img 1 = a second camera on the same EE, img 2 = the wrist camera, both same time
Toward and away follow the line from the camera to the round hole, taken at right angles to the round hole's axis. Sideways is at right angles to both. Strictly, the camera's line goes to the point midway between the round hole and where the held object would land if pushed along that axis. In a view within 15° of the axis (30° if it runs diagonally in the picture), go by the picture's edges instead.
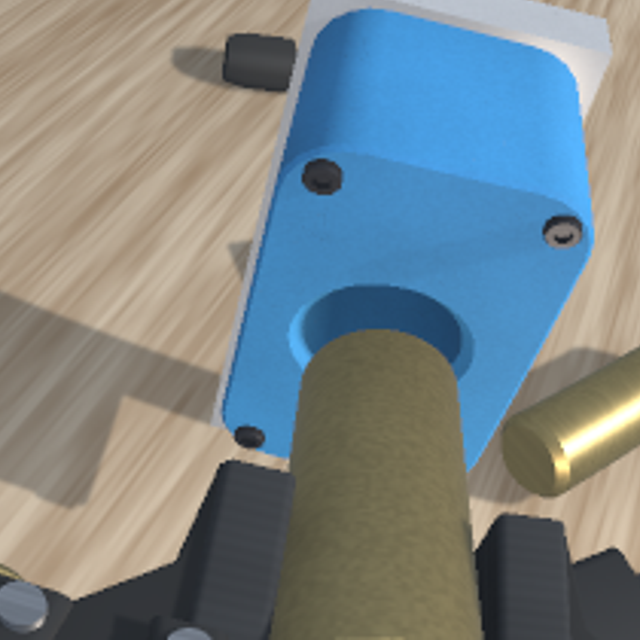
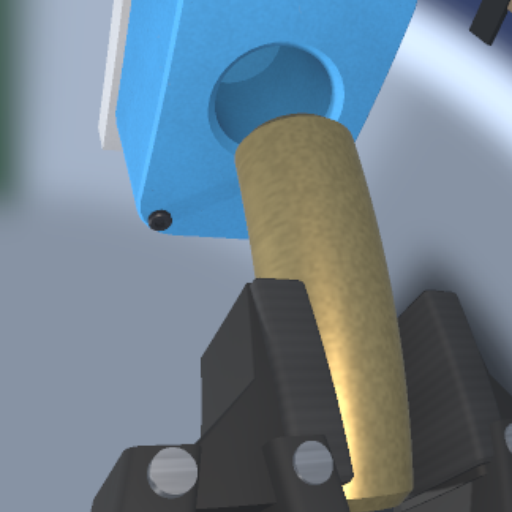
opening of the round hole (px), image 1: (381, 347)
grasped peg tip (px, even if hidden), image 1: (378, 386)
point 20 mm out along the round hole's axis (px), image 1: (367, 460)
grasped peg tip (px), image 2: (292, 143)
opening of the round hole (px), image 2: (278, 106)
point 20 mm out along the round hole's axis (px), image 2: (320, 179)
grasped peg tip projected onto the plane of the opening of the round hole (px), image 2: (275, 114)
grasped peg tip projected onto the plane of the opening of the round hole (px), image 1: (384, 339)
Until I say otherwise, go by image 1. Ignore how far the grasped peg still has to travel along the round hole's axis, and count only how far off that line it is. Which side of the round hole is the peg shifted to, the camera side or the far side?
The camera side, 2 mm.
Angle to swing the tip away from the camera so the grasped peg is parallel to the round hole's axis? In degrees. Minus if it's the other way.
-19
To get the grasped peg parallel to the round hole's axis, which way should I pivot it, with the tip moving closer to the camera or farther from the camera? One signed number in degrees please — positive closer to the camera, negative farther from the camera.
19
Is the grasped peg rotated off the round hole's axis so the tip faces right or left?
left
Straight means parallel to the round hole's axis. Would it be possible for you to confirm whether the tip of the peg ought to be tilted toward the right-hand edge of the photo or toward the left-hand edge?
It ought to be tilted toward the right-hand edge.
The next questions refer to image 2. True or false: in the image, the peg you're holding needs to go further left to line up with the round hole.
False
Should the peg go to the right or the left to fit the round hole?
It should go to the right.
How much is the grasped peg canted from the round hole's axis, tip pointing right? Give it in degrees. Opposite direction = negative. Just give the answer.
13
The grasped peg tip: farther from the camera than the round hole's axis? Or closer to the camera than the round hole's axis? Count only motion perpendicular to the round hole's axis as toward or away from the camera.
farther
